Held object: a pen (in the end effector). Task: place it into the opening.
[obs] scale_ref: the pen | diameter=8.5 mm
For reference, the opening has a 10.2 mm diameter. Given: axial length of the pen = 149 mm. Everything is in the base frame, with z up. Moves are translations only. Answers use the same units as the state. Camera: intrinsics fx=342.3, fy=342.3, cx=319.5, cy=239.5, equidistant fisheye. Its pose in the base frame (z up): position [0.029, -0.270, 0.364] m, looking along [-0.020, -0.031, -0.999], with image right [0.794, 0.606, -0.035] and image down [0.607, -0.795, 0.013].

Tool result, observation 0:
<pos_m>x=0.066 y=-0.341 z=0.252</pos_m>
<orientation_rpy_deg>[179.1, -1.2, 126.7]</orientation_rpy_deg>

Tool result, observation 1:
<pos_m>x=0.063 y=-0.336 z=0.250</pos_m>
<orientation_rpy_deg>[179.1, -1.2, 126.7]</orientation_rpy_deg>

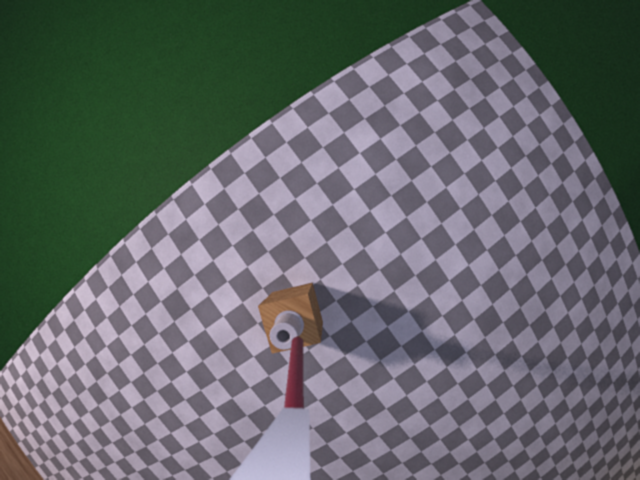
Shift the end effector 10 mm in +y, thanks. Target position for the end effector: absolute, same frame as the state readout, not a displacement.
x=0.063 y=-0.326 z=0.250
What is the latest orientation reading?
[179.1, -1.2, 126.7]
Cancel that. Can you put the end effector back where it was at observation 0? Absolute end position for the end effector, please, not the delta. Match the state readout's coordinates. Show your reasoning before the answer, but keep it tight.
Now at x=0.063 y=-0.336 z=0.250
Move by x=0.003 y=-0.005 z=0.002
x: 0.063 + 0.003 = 0.066
y: -0.336 - 0.005 = -0.341
z: 0.250 + 0.002 = 0.252
Answer: x=0.066 y=-0.341 z=0.252
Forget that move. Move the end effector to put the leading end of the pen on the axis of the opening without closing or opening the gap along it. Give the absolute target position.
x=0.055 y=-0.344 z=0.250
